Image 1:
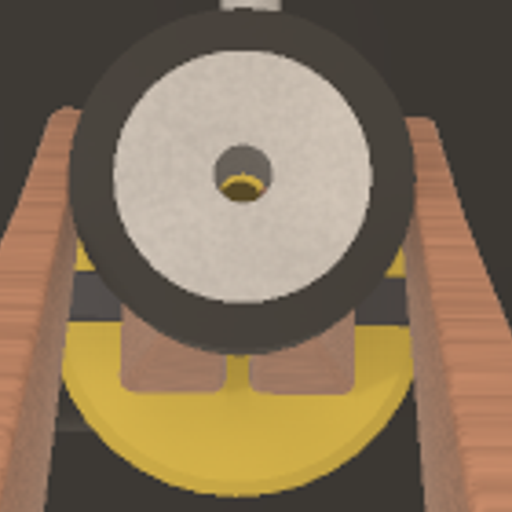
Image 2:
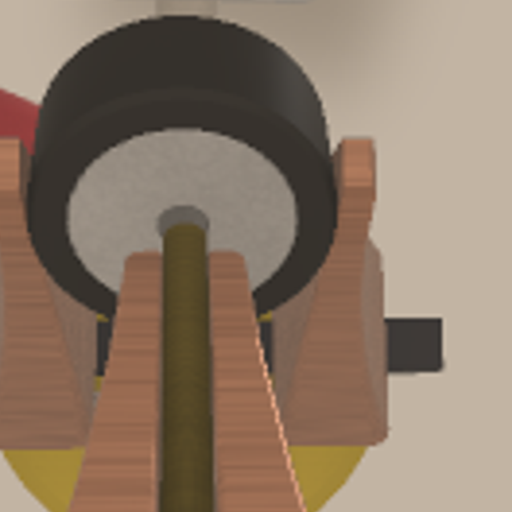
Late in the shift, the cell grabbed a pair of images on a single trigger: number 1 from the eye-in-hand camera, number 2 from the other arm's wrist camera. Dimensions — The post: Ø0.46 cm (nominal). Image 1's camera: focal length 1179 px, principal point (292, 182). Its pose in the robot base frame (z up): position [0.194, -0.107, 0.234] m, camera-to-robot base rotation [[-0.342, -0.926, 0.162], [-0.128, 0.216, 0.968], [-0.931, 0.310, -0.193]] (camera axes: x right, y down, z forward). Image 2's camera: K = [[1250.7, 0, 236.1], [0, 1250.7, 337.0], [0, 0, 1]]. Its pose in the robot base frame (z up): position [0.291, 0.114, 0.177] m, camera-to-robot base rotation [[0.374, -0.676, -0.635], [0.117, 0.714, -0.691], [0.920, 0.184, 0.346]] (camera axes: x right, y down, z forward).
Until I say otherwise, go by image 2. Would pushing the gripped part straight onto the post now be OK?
Yes. It's lined up and straight, so slide it straight on.
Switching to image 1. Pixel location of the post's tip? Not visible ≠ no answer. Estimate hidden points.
(240, 201)
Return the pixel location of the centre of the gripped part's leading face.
(242, 200)
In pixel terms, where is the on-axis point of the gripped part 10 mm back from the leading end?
(242, 182)
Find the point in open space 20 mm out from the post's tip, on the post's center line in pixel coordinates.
(240, 164)
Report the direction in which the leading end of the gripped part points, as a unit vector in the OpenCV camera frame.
[-0.05, 0.19, 0.98]
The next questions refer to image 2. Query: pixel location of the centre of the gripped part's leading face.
(182, 226)
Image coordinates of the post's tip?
(185, 239)
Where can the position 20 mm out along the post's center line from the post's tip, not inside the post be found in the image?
(184, 128)
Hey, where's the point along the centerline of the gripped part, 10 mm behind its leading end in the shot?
(182, 168)
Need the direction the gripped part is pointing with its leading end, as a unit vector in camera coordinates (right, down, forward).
[0.03, 0.69, -0.72]
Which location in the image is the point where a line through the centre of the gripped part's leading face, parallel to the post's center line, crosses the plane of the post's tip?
(182, 242)
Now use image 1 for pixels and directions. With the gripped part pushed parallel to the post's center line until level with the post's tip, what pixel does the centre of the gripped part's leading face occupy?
(242, 204)
